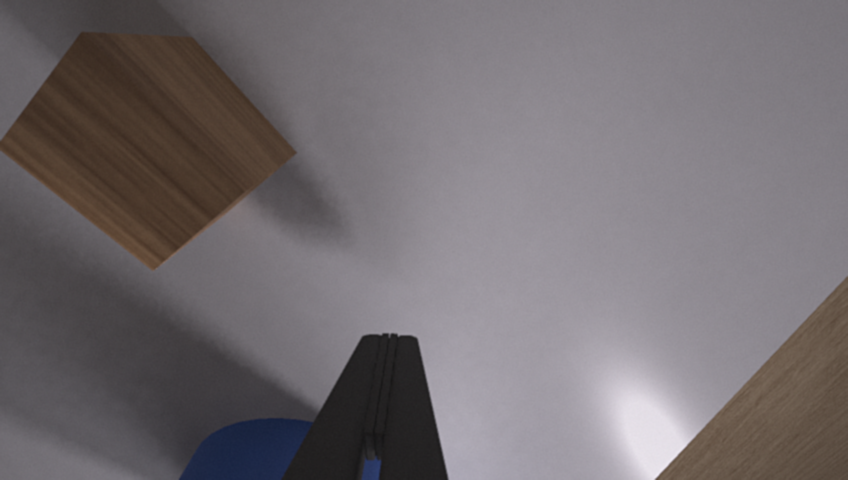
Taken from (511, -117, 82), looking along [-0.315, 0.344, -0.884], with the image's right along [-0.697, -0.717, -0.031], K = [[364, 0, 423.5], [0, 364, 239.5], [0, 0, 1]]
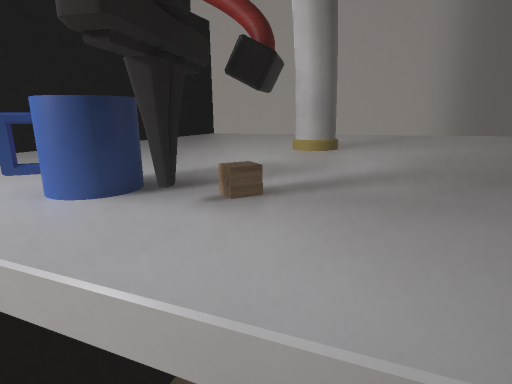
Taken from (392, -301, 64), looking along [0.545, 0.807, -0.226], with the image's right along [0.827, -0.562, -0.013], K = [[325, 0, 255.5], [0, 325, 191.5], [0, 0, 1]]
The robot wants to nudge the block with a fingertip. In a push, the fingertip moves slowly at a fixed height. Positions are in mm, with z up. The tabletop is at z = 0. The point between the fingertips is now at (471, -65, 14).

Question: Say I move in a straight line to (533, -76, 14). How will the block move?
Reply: It slides, and turns counterclockwise by about 20° (seen from above).
